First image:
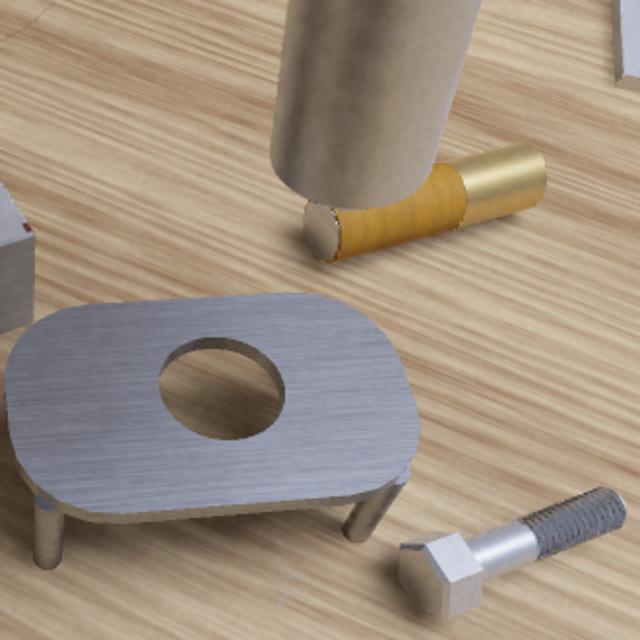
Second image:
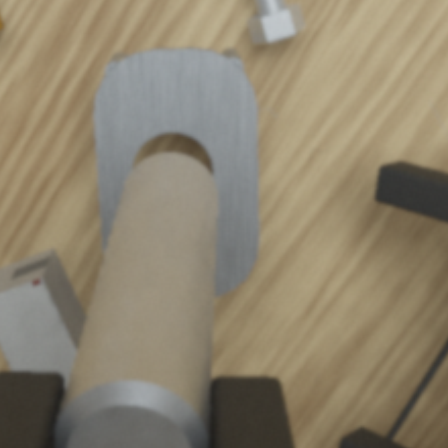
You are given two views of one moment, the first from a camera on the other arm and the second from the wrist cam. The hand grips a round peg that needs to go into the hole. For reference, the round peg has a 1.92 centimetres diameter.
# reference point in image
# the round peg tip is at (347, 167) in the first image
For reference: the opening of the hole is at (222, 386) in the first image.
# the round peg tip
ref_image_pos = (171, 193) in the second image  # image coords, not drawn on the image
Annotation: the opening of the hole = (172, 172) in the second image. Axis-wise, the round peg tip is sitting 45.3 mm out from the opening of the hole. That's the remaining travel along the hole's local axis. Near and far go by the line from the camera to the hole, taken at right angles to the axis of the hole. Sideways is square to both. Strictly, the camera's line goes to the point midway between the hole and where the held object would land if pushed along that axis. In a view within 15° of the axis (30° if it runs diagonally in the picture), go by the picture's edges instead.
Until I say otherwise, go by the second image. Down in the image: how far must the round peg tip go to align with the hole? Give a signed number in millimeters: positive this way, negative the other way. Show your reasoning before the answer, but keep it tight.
Tip at (171, 193), hole at (172, 172)
Gap along the axis ≈ 45.3 mm
Pushed straight in, it lands at (173, 144)
Its miss has a component of 27.8 px up in the image
Scale that way ≈ 3.87 px/mm
Offset = 27.8 / 3.87 = 7.2 mm
Answer: 7.2

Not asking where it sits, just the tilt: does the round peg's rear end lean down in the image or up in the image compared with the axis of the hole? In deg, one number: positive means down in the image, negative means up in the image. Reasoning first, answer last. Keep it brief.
Tip at (171, 193)
50 mm back along its center line: (151, 315)
If it were straight, that would be at (166, 282)
The difference has a component of 34.1 px down in the image
At about 6.08 px/mm, that's 34.1 / 6.08 = 5.6 mm
Its rear end leans asin(5.6 / 50) = 6° that way, so its tip points up in the image
Answer: 6

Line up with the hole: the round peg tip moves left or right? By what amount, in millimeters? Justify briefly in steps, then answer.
Tip at (171, 193), hole at (172, 172)
Gap along the axis ≈ 45.3 mm
Pushed straight in, it lands at (173, 144)
Its miss has a component of 1.4 px right
Scale that way ≈ 3.99 px/mm
Offset = 1.4 / 3.99 = 0.4 mm
Answer: 0.4 mm left
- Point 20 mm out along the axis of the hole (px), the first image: (247, 304)
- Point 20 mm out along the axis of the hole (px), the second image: (171, 193)
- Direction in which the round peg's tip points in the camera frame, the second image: [0.03, -0.37, 0.93]
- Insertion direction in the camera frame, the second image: [-0.02, -0.26, 0.97]
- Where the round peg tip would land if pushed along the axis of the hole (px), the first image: (266, 386)

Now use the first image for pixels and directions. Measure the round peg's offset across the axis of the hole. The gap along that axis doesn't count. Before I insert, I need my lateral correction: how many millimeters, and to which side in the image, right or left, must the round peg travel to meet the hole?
6.6 mm, left

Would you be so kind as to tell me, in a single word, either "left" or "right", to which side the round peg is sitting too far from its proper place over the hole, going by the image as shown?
right

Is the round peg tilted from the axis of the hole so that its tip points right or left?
Right
